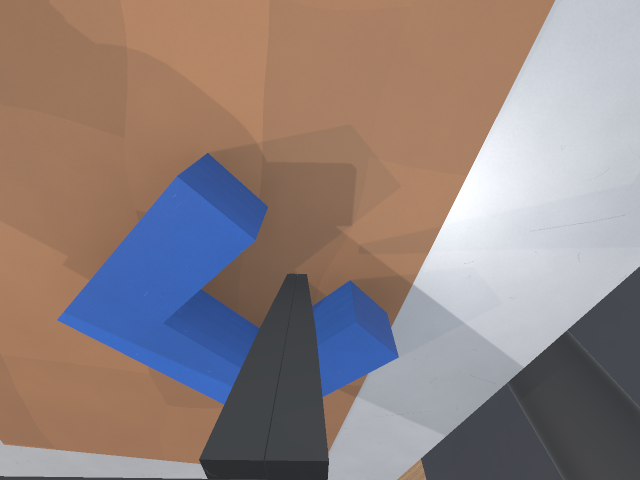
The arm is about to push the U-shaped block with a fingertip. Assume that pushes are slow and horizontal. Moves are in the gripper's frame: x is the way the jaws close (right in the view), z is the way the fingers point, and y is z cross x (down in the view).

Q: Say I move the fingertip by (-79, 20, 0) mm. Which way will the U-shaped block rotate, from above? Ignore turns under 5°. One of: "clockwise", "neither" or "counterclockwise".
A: counterclockwise

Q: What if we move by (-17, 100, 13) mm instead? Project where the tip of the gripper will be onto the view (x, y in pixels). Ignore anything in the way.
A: (275, 391)

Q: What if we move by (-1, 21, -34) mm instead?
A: (288, 393)
